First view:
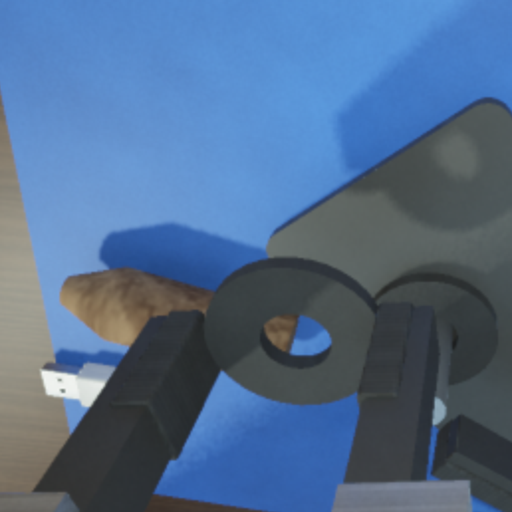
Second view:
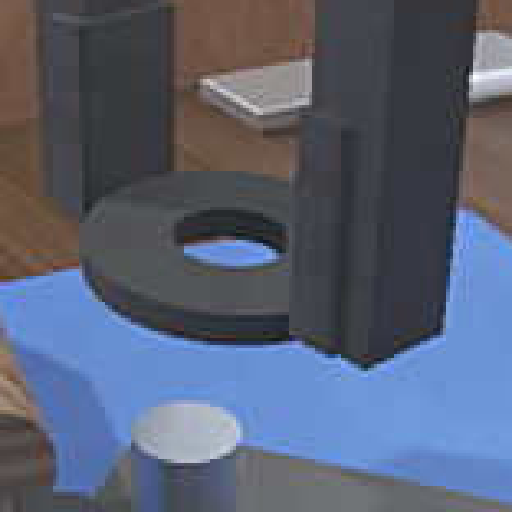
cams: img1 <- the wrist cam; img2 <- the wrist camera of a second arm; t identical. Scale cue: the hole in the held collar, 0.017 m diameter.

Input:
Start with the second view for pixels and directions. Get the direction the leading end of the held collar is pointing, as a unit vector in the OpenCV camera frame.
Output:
[-0.05, 0.73, 0.68]
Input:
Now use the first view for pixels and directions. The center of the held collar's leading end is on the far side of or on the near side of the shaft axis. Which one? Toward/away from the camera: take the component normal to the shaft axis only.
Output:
Near side
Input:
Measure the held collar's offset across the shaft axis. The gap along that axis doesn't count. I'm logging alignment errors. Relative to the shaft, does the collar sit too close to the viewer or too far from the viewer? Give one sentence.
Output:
It sits too close to the viewer.
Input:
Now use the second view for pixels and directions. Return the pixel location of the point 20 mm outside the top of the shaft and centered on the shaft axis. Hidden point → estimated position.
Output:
(188, 286)
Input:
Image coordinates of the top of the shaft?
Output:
(187, 431)
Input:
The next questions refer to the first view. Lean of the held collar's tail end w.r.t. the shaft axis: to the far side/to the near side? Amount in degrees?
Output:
1° to the near side
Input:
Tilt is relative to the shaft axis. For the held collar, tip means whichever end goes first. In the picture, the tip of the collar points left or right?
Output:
left
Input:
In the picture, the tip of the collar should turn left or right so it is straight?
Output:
right
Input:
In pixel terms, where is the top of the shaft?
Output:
(422, 410)
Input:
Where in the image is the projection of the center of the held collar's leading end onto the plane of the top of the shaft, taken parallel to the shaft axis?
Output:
(300, 326)
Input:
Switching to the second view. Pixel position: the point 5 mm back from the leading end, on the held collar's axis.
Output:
(231, 236)
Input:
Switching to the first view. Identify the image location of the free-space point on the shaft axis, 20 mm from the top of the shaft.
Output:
(414, 465)
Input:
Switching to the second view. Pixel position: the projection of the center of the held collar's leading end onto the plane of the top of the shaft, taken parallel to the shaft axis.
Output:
(228, 275)
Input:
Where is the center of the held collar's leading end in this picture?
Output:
(228, 266)
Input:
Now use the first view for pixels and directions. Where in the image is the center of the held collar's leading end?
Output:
(299, 329)
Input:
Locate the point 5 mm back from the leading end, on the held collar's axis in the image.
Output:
(296, 342)
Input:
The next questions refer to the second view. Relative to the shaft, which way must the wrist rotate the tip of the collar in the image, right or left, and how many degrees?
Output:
Right, 2 degrees
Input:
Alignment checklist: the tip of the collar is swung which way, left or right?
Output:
left
